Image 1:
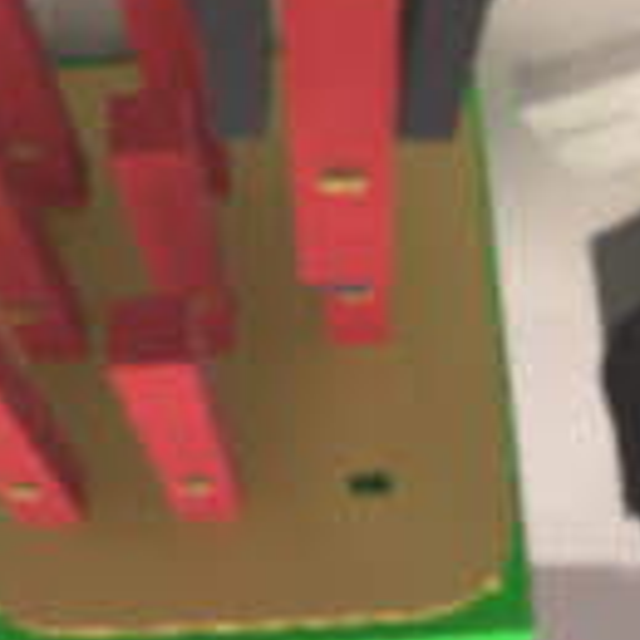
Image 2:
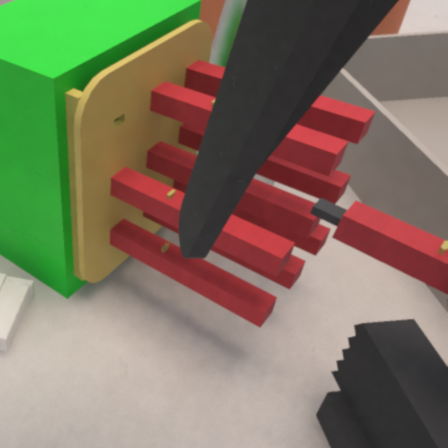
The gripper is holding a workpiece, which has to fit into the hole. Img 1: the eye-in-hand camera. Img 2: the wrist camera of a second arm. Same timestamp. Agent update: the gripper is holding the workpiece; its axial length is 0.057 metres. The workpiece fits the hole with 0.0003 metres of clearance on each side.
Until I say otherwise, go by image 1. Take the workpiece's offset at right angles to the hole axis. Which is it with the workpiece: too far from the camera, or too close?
Too far from the camera, 2 mm.

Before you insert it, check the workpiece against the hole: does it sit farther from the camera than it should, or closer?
Farther

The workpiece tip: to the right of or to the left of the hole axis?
Left

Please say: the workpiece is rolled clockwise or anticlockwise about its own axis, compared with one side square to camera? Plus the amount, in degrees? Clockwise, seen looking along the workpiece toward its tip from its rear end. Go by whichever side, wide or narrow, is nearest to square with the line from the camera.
Hard to tell from this view: probably between 22° clockwise and 11° anticlockwise. I'd look again from closer, or from another side.

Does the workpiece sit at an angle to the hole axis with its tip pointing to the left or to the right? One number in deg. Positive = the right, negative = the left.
-1

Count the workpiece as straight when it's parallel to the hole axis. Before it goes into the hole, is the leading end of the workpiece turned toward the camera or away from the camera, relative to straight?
toward

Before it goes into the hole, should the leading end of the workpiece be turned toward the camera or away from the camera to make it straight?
away

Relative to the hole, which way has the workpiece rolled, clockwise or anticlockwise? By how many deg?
Clockwise, 3°

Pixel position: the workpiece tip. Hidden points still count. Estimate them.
(346, 282)

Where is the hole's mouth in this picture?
(369, 482)

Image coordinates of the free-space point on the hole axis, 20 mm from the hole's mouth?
(366, 429)

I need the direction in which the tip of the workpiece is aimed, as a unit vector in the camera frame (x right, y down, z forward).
[0.04, 0.56, 0.83]

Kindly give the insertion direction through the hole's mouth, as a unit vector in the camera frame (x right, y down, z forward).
[0.06, 0.51, 0.86]

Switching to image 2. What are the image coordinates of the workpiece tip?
(315, 205)

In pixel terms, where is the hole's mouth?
(119, 121)

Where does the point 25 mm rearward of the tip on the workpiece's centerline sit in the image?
(439, 263)

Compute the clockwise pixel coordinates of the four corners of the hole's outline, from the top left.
(113, 120), (124, 112), (124, 122), (113, 129)

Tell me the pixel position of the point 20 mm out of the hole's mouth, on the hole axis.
(184, 146)

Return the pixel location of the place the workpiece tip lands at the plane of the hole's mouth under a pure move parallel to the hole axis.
(121, 127)

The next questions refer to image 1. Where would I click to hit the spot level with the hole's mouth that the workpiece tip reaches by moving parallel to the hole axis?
(359, 463)
